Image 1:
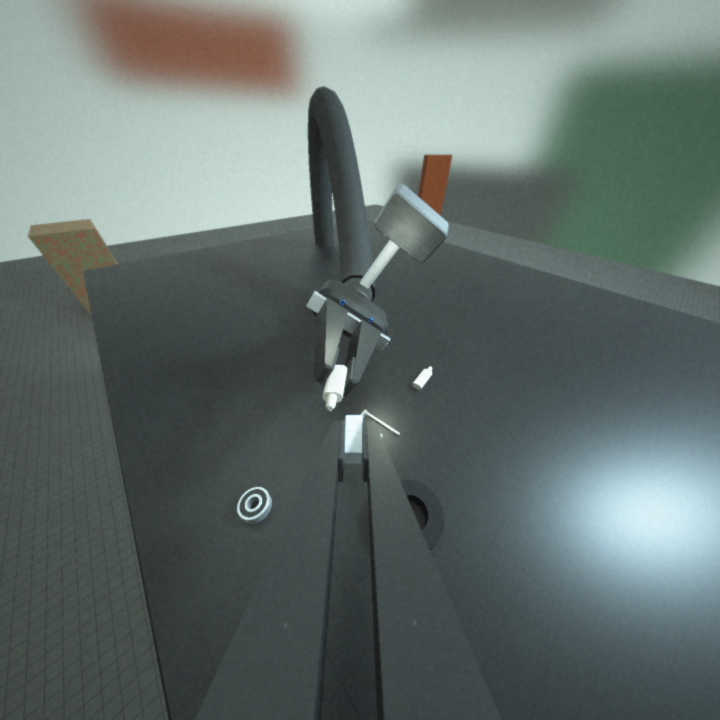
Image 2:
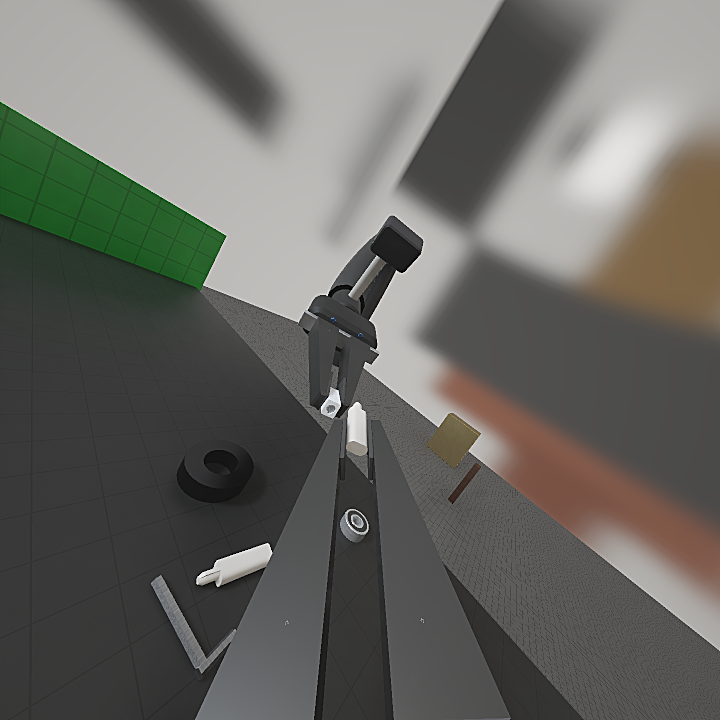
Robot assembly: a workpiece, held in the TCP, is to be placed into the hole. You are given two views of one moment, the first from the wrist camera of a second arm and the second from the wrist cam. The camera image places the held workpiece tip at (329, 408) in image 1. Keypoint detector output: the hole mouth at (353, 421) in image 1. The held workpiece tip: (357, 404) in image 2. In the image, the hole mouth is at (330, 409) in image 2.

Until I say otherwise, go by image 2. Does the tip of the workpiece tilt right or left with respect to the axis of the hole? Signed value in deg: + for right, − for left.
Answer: 10
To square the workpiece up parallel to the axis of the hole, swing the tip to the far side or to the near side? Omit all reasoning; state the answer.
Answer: far side
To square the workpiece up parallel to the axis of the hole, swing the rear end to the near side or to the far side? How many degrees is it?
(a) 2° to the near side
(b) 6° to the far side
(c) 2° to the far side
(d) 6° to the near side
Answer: d
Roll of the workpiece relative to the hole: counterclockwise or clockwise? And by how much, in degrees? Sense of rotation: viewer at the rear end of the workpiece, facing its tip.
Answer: Hard to tell from this view: somewhere between 10° clockwise and 18° counterclockwise. A closer look or another angle would help.
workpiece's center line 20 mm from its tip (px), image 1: (334, 387)
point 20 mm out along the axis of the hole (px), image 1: (354, 396)
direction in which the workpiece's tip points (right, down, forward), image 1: [-0.04, 0.50, -0.87]
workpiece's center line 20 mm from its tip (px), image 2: (357, 422)
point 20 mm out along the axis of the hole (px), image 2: (332, 424)
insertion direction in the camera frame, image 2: [-0.17, -0.29, 0.94]
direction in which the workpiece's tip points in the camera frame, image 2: [-0.02, -0.41, 0.91]
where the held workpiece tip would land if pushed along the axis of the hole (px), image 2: (357, 403)
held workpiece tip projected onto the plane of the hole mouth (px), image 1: (329, 409)
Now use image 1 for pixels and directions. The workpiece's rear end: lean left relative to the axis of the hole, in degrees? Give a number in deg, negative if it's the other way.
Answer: -4
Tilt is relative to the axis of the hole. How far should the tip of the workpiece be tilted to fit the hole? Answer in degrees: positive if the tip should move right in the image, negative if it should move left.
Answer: +4°
